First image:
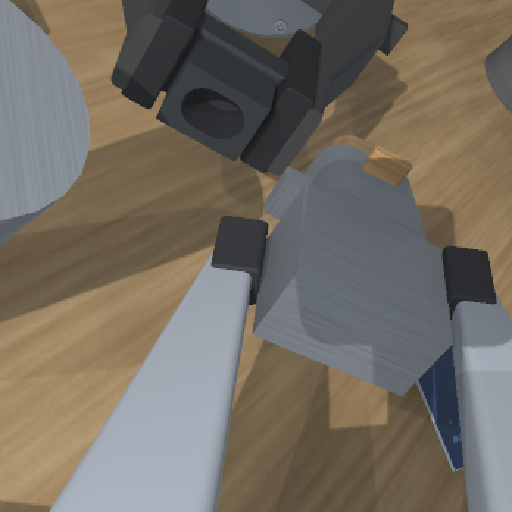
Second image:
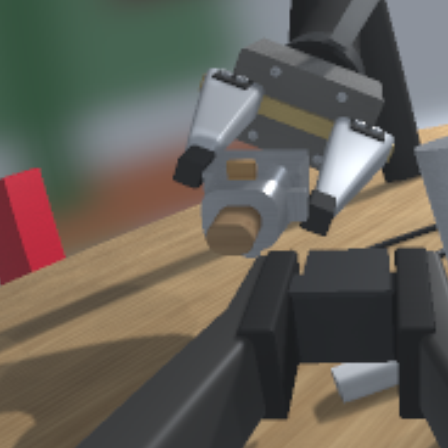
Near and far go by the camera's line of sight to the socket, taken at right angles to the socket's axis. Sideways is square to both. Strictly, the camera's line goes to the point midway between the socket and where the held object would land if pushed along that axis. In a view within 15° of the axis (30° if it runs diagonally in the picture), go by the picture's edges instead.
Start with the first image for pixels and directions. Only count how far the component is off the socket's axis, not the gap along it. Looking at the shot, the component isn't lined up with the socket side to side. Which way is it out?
Right
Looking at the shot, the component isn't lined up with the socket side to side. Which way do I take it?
Left
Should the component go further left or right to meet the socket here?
left
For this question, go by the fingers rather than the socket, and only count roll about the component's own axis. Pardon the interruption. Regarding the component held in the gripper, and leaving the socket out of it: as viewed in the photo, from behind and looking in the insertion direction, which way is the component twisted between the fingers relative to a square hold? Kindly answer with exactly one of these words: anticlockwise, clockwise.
clockwise
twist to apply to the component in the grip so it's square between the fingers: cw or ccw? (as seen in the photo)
ccw
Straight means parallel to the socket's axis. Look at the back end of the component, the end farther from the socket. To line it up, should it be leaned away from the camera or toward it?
Toward it
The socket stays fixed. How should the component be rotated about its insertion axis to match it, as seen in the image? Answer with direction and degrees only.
clockwise 3 degrees
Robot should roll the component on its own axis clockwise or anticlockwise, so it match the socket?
clockwise
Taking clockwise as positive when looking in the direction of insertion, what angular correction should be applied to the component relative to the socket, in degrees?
3°
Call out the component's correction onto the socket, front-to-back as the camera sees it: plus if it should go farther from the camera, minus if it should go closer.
-2.3 mm
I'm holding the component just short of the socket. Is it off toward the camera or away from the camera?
It's off away from the camera.
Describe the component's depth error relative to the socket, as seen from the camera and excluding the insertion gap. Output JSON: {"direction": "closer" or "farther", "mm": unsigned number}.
{"direction": "farther", "mm": 2.3}
